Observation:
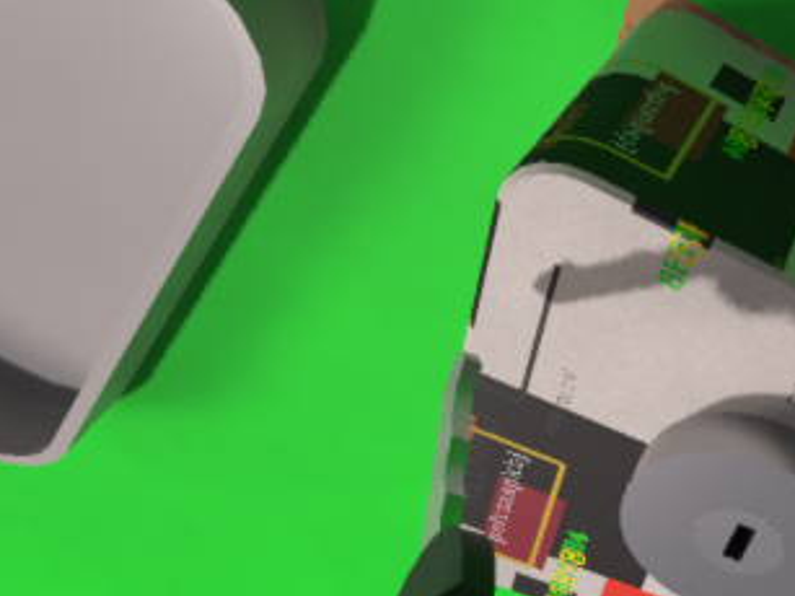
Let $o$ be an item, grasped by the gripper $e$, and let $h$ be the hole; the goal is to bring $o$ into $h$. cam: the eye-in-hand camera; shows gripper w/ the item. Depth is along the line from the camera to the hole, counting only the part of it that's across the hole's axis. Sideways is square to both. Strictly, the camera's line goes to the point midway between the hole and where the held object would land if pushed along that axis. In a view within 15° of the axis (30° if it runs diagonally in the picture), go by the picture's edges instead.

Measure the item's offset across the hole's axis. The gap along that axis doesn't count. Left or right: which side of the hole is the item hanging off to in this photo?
left
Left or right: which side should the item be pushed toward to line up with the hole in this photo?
right
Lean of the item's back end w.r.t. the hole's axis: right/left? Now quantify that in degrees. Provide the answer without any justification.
right, 16.6°
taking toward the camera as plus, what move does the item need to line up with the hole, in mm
-10.5 mm
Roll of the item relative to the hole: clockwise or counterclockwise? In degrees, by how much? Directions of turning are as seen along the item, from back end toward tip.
clockwise, 12.6°
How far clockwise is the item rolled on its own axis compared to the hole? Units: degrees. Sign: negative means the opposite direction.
+12.6
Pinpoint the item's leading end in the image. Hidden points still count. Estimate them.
x=466, y=358
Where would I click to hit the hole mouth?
x=739, y=542
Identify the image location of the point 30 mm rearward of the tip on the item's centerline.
x=437, y=563
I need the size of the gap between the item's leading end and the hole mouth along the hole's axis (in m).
0.0013 m
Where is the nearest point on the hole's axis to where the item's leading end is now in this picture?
x=736, y=549
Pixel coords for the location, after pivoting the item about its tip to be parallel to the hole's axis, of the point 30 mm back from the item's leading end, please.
x=343, y=528
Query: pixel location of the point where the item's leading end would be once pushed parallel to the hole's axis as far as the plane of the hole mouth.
x=471, y=351
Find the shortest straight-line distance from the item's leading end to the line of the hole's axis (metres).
0.0394 m
